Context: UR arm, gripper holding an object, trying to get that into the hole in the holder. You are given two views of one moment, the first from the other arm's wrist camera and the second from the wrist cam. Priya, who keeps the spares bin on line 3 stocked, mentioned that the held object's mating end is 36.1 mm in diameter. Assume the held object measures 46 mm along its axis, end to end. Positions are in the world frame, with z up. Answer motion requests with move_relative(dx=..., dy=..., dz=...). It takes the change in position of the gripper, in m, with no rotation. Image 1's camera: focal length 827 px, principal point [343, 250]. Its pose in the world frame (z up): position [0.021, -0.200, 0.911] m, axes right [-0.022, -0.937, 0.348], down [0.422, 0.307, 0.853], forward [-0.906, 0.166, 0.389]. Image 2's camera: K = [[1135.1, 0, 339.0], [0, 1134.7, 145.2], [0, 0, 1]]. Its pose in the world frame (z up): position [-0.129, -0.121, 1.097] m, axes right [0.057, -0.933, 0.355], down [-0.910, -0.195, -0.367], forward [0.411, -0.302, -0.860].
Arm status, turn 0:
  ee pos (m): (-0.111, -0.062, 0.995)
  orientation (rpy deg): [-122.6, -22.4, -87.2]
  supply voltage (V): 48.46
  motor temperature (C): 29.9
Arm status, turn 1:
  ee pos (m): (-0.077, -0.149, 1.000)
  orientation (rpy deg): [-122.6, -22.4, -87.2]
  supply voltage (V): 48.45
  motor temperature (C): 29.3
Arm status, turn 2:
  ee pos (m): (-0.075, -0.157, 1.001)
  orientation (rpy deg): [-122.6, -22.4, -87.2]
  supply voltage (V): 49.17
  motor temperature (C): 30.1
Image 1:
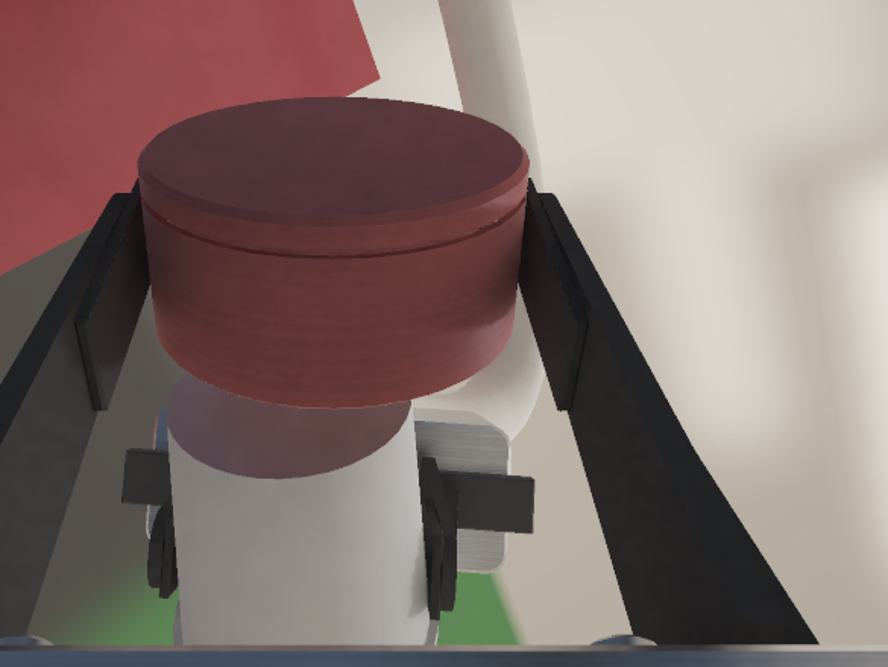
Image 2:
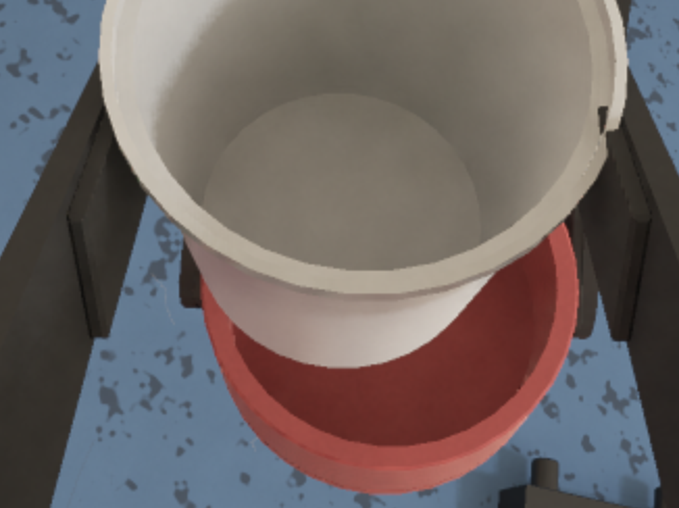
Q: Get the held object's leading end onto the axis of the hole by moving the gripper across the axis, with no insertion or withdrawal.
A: move_relative(dx=-0.002, dy=-0.006, dz=0.002)
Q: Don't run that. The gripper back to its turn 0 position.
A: move_relative(dx=-0.036, dy=0.095, dz=-0.006)
